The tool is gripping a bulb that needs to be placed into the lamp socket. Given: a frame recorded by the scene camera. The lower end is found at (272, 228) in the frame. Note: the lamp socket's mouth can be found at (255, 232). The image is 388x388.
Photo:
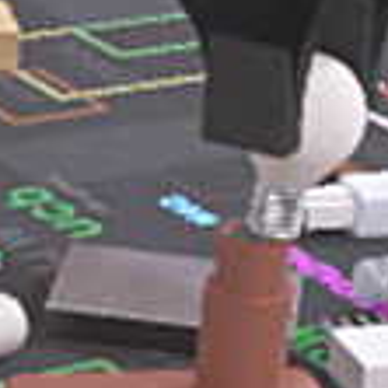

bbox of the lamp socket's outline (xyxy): [228, 221, 283, 242]
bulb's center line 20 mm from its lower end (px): (293, 146)
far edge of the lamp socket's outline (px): (256, 221)
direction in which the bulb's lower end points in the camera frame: [-0.17, 0.87, 0.46]
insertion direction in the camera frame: [-0.05, 0.91, 0.42]
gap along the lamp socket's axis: 2 mm
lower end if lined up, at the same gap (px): (256, 224)
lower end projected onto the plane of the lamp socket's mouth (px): (271, 235)
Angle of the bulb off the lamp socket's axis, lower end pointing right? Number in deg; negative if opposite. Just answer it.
-7.1
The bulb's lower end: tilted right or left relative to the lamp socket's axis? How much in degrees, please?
left, 7.1°
